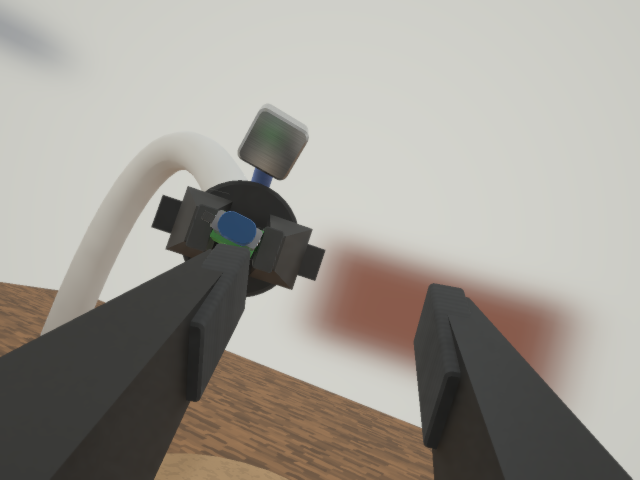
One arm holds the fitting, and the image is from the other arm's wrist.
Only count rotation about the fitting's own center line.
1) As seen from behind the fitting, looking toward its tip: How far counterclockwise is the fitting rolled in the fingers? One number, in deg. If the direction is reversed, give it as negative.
9
